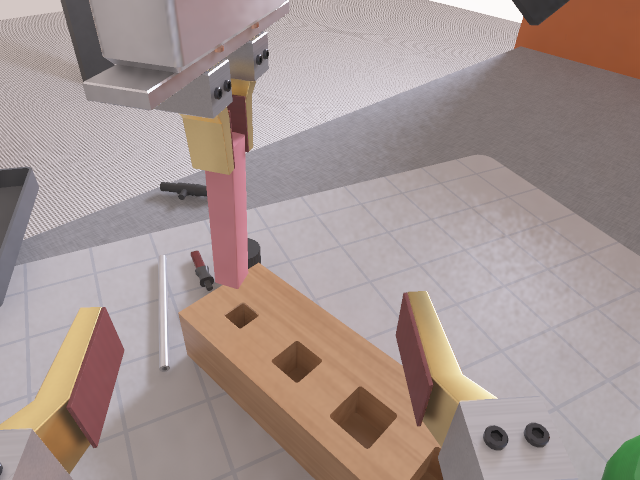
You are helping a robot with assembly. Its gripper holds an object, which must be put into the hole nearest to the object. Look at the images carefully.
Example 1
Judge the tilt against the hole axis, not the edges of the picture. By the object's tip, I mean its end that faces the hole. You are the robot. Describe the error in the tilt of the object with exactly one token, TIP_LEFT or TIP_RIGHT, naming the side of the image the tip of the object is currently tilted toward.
TIP_LEFT
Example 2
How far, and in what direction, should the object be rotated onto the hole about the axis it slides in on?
25 degrees clockwise
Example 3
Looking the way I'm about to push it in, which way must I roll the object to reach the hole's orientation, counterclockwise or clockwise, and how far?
Clockwise, 25°.
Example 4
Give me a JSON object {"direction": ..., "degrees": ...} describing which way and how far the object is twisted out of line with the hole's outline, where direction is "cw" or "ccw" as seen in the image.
{"direction": "ccw", "degrees": 25}
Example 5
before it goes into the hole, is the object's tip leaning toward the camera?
no
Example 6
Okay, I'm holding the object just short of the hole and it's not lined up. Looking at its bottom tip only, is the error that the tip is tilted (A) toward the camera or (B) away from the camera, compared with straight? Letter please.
B
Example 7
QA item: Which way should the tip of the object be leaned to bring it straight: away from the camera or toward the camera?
The tip should be leaned 3° toward the camera.
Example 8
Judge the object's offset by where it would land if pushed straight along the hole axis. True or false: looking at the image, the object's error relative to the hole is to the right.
False
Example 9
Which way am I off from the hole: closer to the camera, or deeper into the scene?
Deeper into the scene.
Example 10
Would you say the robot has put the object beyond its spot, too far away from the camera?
Yes
